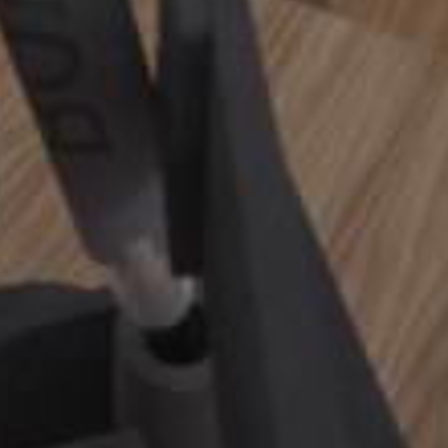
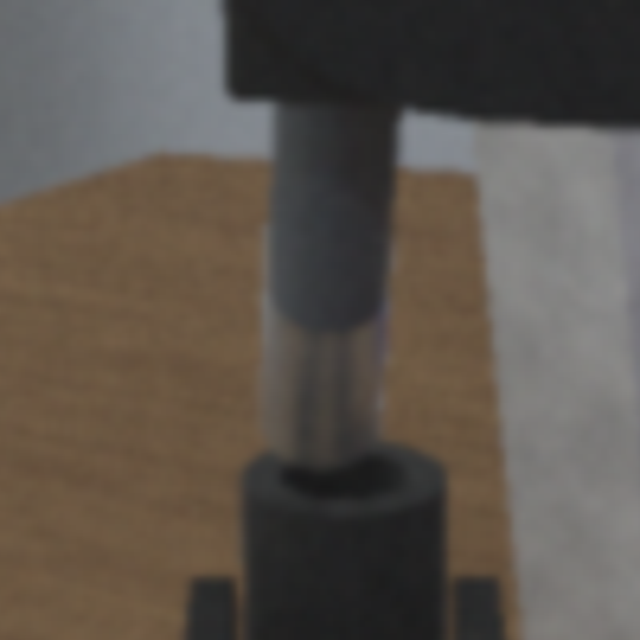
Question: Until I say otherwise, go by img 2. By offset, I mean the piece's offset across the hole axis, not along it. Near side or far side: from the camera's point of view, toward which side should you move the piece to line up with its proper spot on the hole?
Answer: Far side
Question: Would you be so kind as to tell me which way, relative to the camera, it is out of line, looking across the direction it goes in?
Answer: Toward the camera
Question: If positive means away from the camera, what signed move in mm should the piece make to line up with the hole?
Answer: +1 mm
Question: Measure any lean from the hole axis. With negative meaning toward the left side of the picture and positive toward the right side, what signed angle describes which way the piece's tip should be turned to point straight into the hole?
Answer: +3°
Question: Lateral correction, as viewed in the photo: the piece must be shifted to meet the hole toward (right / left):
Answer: Right
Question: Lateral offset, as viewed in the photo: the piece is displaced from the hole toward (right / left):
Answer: Left
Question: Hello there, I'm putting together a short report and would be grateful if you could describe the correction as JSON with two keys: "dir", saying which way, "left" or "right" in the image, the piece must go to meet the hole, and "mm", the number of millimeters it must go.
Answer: {"dir": "right", "mm": 1}
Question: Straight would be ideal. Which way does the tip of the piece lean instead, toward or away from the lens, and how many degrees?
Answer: Away from the lens, 14°
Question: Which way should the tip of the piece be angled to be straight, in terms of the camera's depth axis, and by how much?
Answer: Toward the camera, 14°
